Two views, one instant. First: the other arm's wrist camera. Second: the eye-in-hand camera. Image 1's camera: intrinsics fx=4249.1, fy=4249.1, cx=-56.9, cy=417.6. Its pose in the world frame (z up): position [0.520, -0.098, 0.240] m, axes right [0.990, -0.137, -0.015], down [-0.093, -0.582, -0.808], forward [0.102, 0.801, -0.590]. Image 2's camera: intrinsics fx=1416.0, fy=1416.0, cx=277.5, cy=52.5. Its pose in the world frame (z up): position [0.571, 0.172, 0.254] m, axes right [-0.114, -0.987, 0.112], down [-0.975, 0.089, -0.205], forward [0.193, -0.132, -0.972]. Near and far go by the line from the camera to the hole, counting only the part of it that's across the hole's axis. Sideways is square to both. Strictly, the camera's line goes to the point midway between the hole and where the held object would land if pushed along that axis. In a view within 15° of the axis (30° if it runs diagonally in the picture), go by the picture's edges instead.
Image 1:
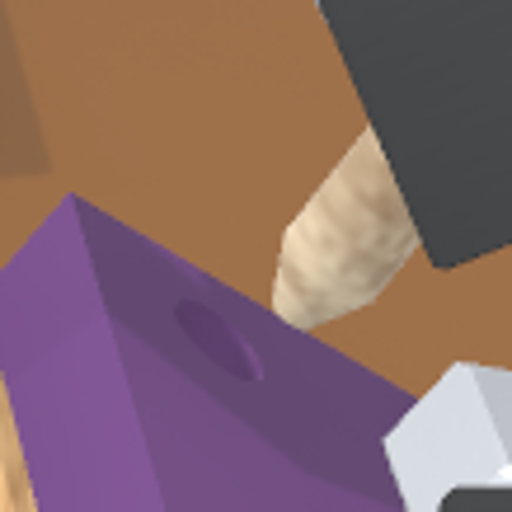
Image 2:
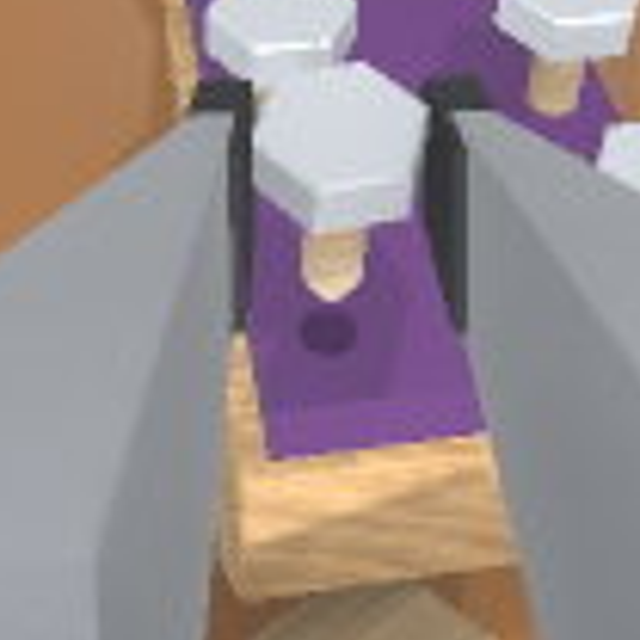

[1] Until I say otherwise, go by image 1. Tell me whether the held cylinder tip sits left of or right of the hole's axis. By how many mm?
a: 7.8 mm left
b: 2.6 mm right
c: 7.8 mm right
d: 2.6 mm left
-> b
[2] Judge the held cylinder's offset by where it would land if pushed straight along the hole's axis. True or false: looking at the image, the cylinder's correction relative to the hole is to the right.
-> False
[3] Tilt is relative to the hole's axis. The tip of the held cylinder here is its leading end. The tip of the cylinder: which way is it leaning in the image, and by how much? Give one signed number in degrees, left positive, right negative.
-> -4°
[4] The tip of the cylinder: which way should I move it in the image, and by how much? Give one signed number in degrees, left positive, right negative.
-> 4°
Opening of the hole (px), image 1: [218, 339]
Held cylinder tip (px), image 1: [290, 315]
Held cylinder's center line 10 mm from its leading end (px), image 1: [374, 209]
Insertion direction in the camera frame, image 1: [-0.61, 0.69, 0.40]
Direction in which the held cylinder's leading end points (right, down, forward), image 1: [-0.55, 0.72, 0.41]
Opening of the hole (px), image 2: [328, 330]
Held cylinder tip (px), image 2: [331, 291]
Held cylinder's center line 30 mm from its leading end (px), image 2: [340, 134]
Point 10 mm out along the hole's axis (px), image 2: [331, 280]
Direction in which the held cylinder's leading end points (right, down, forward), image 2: [-0.01, 0.72, 0.69]
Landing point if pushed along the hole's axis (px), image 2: [329, 315]
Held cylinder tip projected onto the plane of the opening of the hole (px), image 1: [247, 361]
